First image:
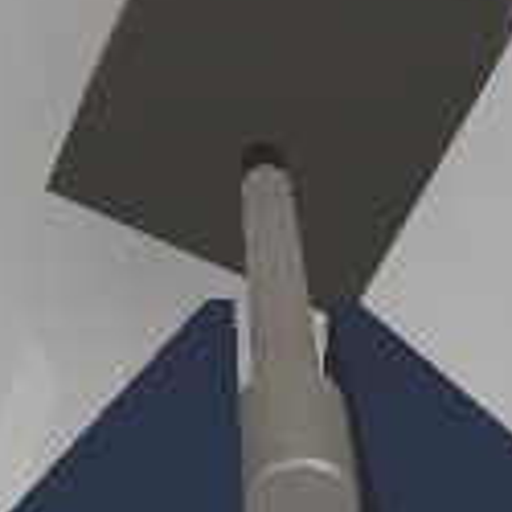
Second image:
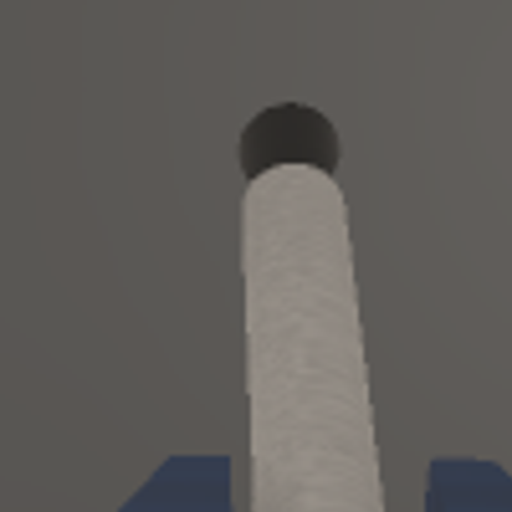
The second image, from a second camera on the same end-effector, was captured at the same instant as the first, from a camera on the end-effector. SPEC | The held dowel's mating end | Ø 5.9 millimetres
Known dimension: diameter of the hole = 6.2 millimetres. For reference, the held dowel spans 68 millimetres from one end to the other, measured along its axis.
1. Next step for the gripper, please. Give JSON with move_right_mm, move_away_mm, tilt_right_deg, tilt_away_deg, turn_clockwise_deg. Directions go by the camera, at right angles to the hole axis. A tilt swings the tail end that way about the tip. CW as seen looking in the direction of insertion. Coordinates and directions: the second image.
{"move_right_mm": 0.0, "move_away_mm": 0.0, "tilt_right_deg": 0, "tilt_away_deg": 0, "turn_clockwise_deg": 0}
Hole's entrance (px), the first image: (263, 165)
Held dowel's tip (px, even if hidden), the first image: (265, 186)
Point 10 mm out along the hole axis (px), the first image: (266, 191)
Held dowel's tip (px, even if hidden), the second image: (292, 206)
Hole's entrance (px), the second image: (289, 151)
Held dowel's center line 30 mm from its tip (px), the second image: (315, 473)
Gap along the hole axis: 8.2 mm
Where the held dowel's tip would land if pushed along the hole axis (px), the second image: (288, 150)
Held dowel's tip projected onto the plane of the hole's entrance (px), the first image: (263, 165)
